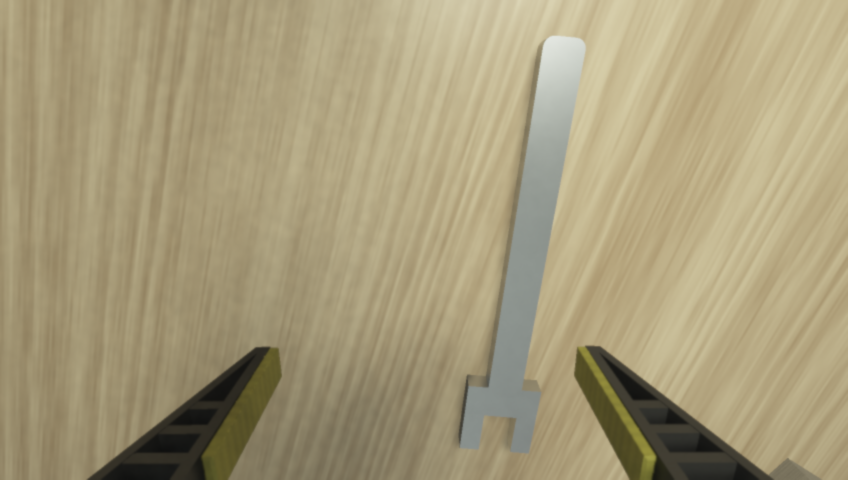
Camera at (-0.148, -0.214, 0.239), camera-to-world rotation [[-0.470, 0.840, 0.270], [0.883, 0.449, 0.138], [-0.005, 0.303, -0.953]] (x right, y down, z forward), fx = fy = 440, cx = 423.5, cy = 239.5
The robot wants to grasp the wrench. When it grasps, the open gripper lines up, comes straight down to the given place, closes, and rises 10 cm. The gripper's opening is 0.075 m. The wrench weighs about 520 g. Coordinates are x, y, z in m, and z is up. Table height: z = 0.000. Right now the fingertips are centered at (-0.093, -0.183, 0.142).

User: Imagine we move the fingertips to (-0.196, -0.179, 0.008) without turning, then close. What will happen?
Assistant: It swings in the fingers, since they grip too far from its center of mass.

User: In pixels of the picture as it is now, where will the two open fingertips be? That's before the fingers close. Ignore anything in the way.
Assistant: (458, 44) and (613, 43)

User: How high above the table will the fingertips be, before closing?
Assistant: 0.008 m

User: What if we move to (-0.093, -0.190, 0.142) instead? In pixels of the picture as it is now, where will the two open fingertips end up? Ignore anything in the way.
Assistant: (256, 350) and (552, 349)

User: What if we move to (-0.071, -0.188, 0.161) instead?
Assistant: (200, 475) and (531, 475)

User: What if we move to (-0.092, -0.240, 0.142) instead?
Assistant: (61, 265) and (376, 264)

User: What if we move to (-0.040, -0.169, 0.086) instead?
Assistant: (306, 396) and (488, 396)

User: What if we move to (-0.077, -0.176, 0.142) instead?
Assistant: (285, 416) and (566, 416)

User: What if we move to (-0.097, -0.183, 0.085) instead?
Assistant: (333, 267) and (532, 266)

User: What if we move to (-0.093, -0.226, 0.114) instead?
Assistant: (180, 252) and (428, 251)
